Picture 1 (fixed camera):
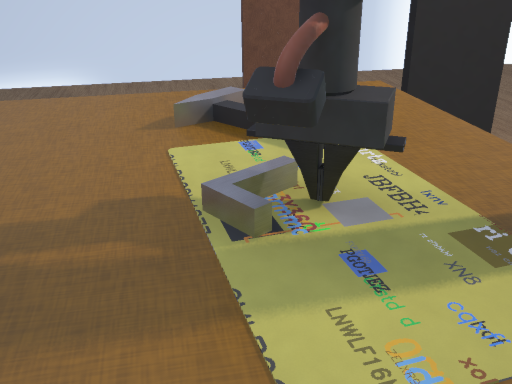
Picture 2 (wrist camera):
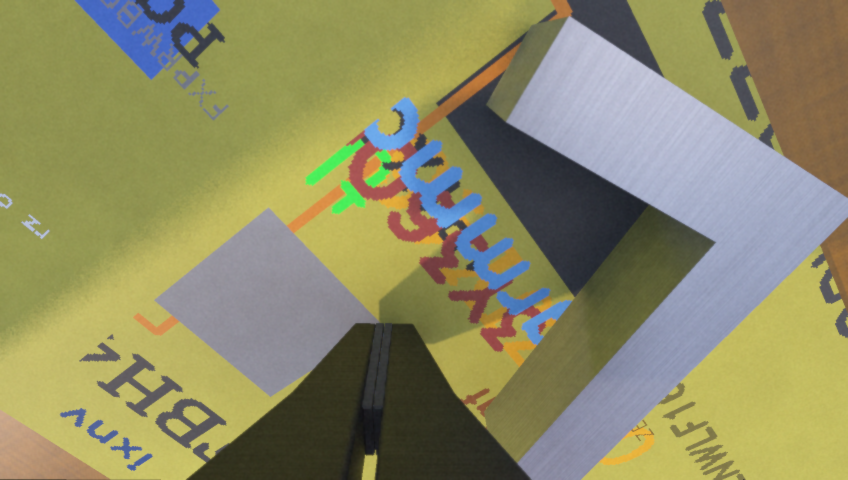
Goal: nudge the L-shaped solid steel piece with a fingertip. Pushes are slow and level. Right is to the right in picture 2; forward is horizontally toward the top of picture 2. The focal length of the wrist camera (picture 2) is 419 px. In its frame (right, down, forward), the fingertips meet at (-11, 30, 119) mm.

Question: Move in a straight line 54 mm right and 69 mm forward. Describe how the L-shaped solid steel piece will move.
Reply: It slides, and turns clockwise by about 20° (seen from above).

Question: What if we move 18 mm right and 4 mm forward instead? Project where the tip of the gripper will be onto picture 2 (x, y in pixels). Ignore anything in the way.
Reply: (448, 332)

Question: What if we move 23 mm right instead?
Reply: (464, 343)

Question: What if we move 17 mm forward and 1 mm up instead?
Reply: (382, 294)
